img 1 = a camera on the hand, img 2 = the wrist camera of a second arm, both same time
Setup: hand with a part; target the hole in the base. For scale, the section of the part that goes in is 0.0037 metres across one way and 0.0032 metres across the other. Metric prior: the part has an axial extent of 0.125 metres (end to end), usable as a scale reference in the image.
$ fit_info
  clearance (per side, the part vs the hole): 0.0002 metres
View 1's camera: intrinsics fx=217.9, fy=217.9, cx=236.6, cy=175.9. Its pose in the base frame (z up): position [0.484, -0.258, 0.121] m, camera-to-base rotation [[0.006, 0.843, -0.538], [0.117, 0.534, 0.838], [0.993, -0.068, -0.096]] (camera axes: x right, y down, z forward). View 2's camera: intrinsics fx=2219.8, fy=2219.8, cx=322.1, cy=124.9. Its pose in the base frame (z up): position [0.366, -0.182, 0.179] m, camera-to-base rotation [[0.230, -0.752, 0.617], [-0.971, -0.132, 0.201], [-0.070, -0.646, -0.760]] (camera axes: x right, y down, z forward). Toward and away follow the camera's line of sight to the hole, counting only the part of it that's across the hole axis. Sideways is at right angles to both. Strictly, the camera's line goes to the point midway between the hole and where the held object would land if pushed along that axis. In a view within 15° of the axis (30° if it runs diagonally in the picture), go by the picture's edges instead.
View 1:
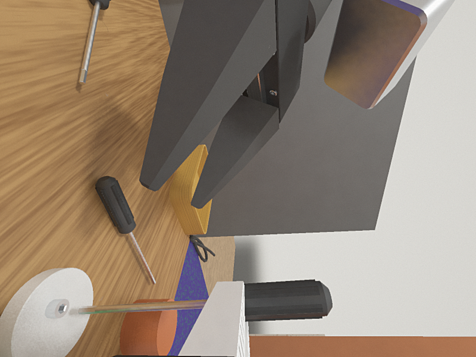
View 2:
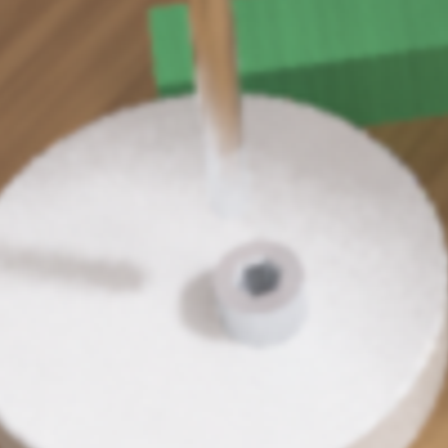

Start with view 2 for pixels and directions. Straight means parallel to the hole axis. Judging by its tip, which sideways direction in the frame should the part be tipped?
Right
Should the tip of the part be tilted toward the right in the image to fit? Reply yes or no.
yes
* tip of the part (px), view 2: (230, 206)
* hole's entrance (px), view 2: (258, 276)
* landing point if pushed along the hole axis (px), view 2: (239, 265)
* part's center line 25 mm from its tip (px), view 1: (124, 308)
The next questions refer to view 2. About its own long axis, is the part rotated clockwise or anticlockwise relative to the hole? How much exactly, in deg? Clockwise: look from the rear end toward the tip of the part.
Unclear from this view: somewhere between 27° clockwise and 3° anticlockwise. I'd look again from closer, or from another side.
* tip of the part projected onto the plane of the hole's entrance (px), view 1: (64, 310)
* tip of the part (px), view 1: (80, 310)
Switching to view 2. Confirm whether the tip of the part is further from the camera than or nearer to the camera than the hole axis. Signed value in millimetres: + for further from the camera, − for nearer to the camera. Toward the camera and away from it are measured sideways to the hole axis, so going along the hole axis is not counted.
2
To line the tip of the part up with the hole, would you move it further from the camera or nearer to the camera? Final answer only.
nearer
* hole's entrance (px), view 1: (62, 308)
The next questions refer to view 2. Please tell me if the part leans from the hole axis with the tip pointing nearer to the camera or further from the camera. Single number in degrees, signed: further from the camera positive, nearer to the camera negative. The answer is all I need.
3
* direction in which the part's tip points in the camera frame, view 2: [0.02, 0.61, 0.79]
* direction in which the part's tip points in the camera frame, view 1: [-0.98, 0.12, 0.12]
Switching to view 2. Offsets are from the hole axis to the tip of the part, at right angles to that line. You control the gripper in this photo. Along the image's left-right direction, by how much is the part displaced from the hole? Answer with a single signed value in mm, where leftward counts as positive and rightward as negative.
+2 mm
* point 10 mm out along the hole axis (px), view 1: (80, 308)
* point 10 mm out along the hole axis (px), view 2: (248, 209)
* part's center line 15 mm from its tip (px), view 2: (220, 102)
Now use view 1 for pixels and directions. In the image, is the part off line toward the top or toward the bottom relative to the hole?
Toward the bottom
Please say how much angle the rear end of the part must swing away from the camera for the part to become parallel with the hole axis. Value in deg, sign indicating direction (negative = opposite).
3
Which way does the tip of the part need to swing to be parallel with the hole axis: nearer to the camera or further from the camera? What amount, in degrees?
3° nearer
